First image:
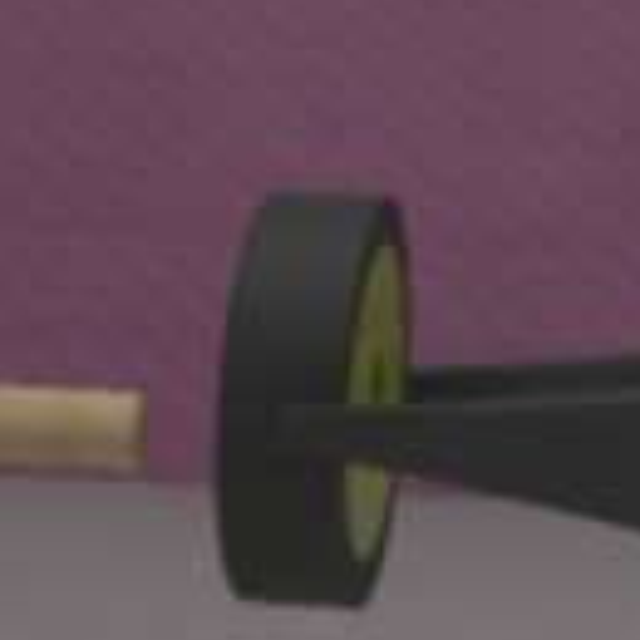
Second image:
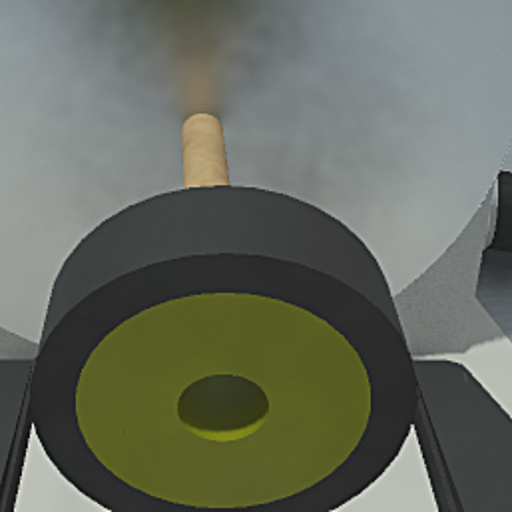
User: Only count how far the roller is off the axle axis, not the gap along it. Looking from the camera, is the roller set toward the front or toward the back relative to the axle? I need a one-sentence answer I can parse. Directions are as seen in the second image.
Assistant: It is set toward the front.
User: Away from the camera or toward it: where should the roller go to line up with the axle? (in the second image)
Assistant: Away from it
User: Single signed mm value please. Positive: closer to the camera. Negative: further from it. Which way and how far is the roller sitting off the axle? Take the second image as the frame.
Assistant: 5.4
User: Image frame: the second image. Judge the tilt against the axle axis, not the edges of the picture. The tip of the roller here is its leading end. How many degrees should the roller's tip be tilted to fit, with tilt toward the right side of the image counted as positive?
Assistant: -2°
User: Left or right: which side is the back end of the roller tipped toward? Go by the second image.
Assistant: Left
